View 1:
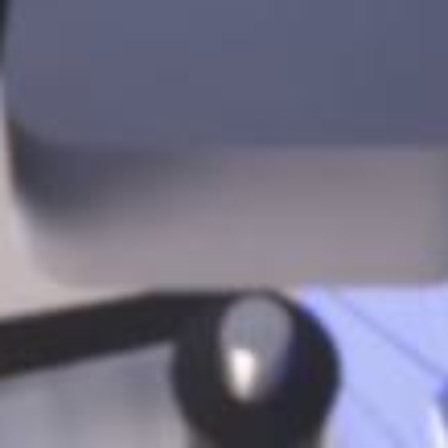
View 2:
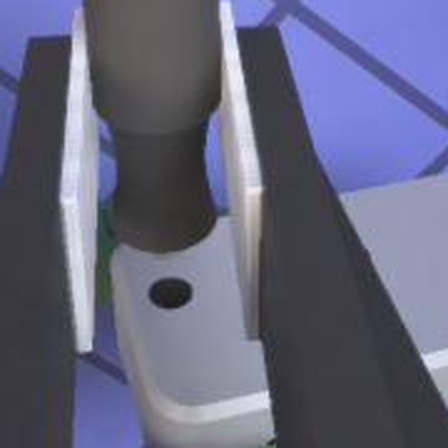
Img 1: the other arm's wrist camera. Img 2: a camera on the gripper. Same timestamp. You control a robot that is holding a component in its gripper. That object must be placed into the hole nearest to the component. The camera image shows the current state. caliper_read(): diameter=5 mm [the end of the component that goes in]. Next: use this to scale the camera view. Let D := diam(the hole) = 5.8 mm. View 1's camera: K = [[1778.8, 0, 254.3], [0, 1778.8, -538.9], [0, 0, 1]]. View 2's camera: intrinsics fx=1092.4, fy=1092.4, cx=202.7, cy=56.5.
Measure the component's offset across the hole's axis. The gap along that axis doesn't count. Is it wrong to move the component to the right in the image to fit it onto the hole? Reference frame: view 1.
No
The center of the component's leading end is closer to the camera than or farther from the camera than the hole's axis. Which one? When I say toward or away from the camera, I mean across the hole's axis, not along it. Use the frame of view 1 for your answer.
Closer
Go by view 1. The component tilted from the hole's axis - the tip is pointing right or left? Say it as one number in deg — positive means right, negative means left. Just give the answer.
0
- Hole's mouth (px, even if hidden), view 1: [299, 218]
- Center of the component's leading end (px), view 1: [256, 327]
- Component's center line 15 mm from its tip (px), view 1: [255, 445]
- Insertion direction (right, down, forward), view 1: [0.00, -0.86, -0.51]
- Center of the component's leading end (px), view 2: [165, 246]
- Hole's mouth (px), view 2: [170, 292]
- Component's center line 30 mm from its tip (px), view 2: [154, 44]
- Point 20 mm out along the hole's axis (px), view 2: [165, 175]
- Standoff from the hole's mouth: 11.2 mm
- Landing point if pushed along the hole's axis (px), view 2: [168, 310]
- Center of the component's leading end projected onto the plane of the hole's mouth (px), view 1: [256, 231]
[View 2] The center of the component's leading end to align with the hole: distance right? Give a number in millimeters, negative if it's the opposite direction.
+0.4
